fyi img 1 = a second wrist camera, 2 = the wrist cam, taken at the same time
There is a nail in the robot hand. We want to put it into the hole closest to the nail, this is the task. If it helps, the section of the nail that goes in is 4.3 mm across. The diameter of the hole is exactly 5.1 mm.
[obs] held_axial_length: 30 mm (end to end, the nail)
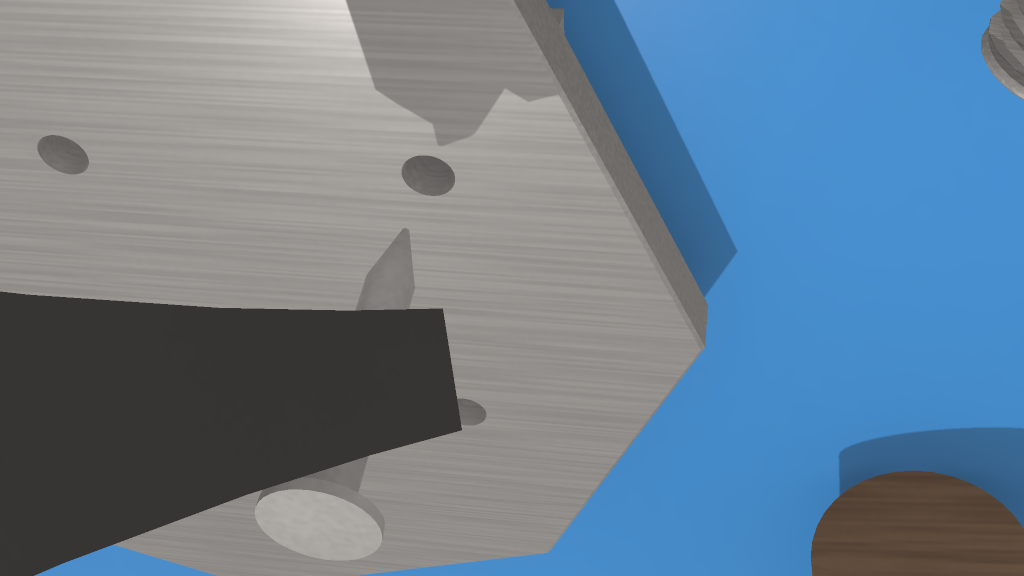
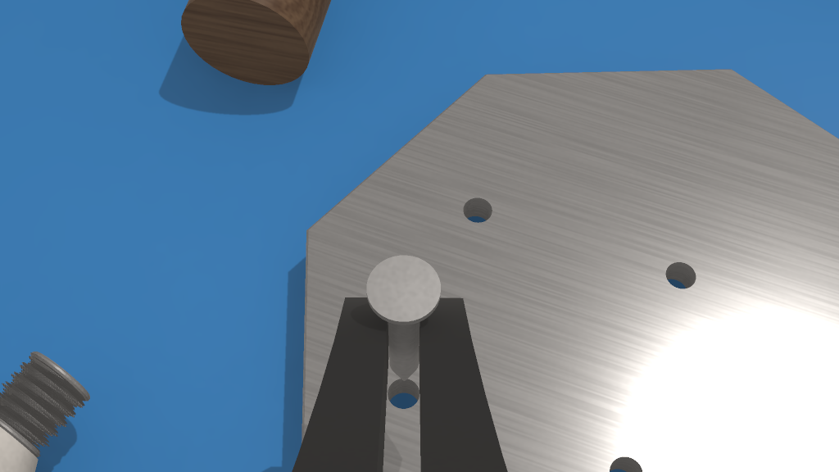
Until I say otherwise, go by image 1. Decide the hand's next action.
Shift the nail 0.6 mm right. Then slide it straight in.
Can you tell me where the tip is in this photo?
(405, 230)
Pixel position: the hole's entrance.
(428, 175)
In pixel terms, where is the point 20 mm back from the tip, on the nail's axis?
(352, 411)
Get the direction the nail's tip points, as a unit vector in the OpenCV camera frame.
[0.15, -0.73, 0.67]
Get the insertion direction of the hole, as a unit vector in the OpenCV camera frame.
[0.15, -0.73, 0.67]
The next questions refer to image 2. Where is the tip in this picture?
(404, 378)
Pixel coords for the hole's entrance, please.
(403, 393)
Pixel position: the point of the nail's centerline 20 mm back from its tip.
(403, 322)
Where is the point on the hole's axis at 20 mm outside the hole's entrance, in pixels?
(403, 341)
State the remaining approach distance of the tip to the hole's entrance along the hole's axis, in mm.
7.9 mm
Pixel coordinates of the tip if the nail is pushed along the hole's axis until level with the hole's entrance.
(404, 397)
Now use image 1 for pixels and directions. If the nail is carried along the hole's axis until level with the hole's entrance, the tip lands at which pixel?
(423, 170)
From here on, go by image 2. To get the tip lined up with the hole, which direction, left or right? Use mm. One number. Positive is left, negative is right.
0.1
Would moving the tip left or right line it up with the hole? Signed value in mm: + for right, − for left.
-0.1
